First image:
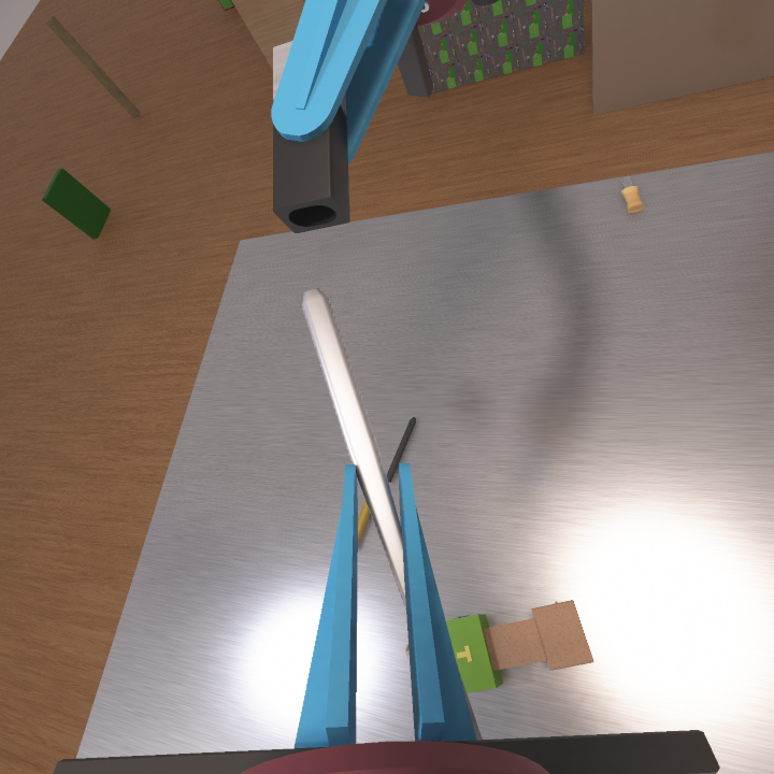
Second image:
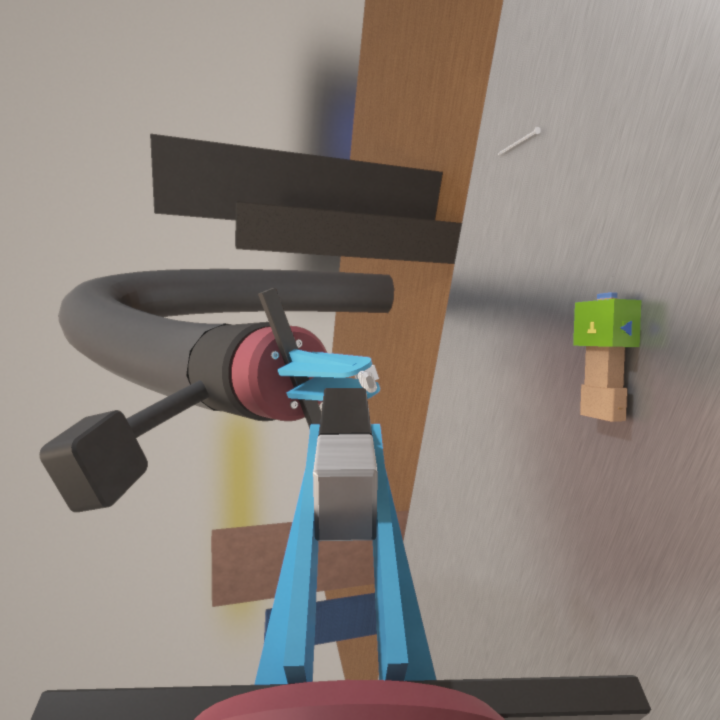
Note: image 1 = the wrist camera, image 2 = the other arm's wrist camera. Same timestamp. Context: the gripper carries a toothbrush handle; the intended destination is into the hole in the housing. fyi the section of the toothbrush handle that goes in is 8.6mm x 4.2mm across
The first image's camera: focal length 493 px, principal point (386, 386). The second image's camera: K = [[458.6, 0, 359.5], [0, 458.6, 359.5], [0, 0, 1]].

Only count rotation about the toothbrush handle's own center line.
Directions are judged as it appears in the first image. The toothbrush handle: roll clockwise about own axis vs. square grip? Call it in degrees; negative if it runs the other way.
-1
